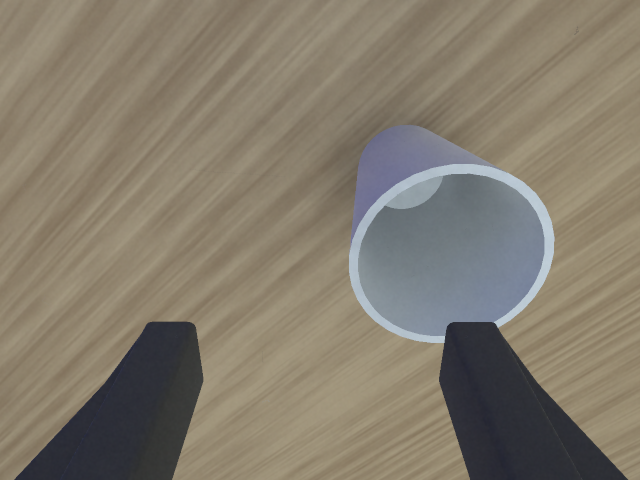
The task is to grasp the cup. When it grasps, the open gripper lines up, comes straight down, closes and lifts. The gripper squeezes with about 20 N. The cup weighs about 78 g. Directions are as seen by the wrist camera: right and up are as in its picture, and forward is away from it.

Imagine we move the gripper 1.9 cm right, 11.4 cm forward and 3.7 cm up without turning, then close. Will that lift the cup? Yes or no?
Yes
